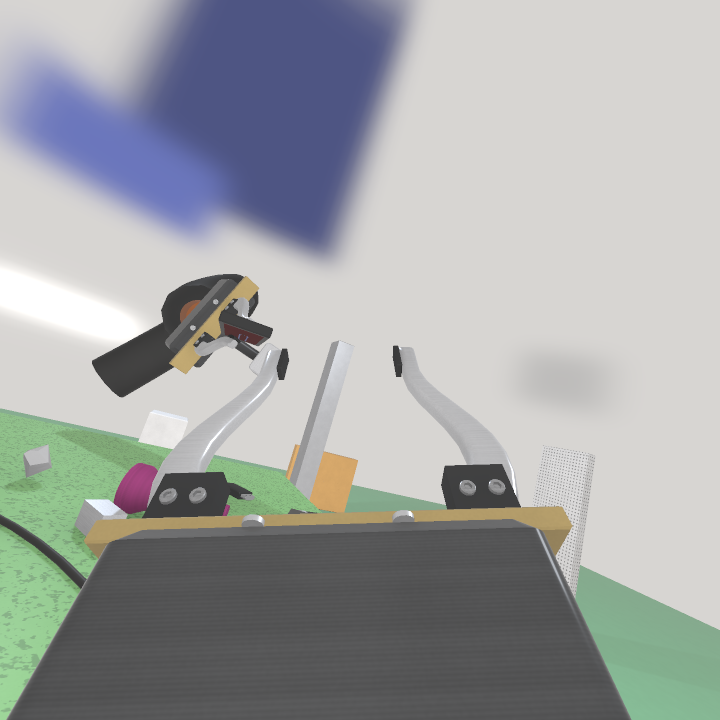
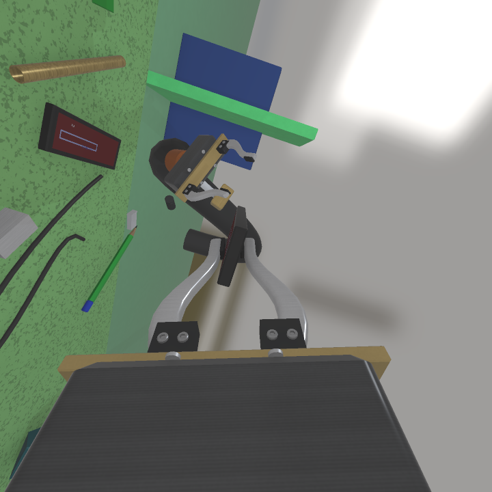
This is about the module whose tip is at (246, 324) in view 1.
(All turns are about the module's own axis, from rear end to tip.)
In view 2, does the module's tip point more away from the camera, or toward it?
away

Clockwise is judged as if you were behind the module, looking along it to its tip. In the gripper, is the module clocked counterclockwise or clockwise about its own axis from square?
clockwise

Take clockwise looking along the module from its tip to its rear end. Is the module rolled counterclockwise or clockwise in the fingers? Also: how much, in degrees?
counterclockwise, 19°

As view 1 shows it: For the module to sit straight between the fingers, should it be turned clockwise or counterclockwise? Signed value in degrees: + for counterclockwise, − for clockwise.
-19
